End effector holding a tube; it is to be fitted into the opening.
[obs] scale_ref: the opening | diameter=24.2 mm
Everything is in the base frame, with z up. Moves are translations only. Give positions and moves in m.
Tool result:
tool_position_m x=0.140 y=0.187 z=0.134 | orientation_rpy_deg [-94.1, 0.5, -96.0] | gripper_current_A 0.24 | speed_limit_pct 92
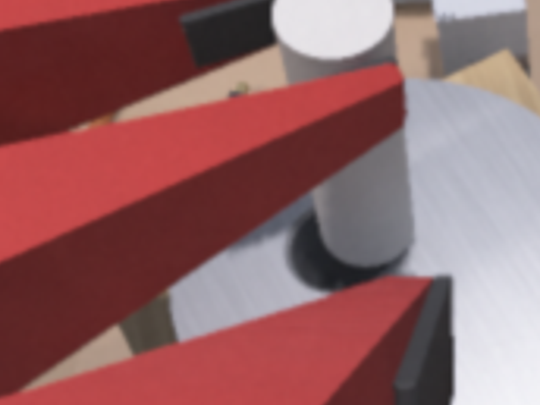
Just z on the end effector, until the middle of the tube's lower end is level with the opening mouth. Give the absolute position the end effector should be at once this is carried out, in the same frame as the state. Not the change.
x=0.140 y=0.187 z=0.133
